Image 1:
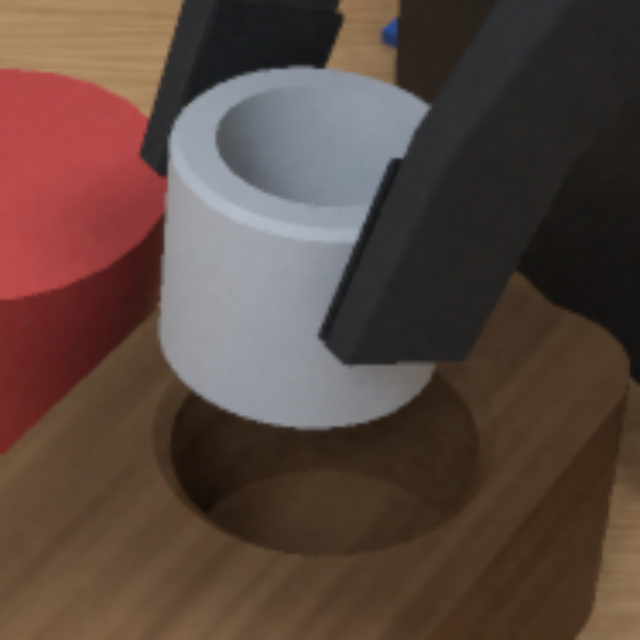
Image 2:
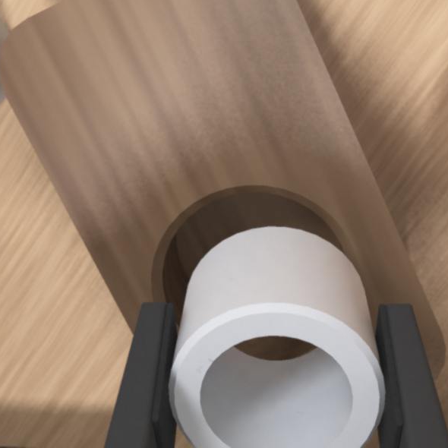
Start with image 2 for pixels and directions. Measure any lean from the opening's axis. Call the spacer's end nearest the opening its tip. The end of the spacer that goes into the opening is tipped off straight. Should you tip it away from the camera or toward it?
away
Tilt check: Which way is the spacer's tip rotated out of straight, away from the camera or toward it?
The tip is rotated 6.1° toward the camera.
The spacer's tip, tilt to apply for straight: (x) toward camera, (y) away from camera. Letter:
y
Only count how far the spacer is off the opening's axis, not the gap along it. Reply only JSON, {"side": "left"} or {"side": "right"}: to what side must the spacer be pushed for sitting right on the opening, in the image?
{"side": "left"}
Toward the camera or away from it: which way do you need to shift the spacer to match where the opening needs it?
Away
